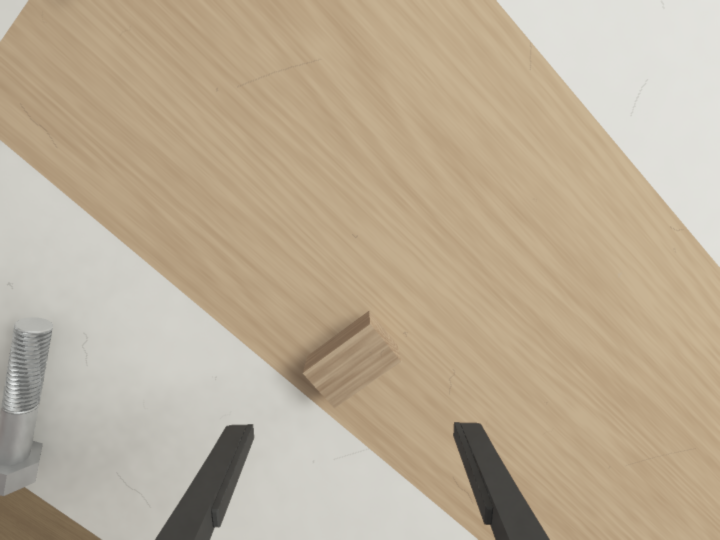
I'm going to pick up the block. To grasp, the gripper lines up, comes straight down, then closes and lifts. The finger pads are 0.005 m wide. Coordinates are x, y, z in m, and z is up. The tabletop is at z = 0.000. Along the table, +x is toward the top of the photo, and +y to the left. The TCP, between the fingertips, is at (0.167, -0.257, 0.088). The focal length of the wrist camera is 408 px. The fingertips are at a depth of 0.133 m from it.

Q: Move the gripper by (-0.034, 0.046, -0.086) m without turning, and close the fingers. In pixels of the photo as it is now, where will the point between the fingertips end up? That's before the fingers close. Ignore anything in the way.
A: (272, 386)

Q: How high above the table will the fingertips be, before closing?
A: 0.002 m

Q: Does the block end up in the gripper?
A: No

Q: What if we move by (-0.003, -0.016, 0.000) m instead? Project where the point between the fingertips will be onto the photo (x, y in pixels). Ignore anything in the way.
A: (402, 436)

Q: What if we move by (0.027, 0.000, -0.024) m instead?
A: (354, 325)

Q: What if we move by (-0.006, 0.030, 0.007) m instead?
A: (256, 460)

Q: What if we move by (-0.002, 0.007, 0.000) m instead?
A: (331, 433)

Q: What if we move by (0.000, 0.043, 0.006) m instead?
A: (215, 441)
